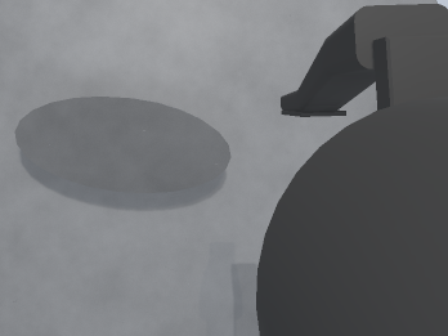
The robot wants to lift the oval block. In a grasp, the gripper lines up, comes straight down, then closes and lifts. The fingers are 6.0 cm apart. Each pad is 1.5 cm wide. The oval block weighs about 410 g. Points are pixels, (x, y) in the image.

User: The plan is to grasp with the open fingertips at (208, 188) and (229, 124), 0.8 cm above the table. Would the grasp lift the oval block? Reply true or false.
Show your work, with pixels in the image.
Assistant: Way in: clear.
The fingers overlap it by 3.5 cm from their tips.
They meet a corner or a slope.
That's too steep for friction to hold.
Answer: false
